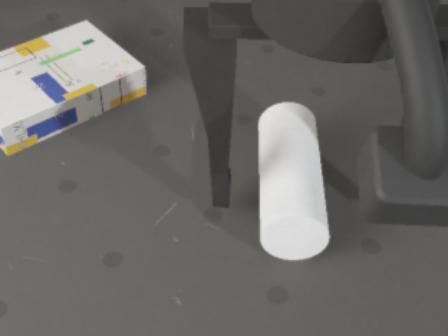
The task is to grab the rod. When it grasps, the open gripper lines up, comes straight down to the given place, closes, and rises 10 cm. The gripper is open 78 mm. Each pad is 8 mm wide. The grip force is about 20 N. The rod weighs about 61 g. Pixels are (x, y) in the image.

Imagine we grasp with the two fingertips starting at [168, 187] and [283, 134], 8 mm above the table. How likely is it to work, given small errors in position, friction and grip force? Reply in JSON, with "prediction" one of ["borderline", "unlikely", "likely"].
{"prediction": "unlikely"}
